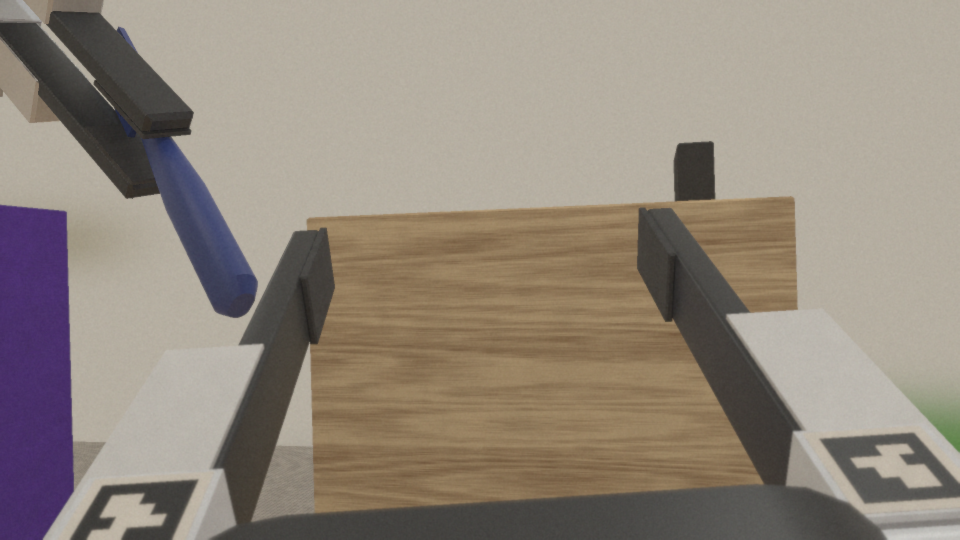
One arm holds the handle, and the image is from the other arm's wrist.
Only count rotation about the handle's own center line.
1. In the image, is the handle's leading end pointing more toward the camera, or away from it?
toward

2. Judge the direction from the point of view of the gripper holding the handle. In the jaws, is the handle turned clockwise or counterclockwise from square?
counterclockwise
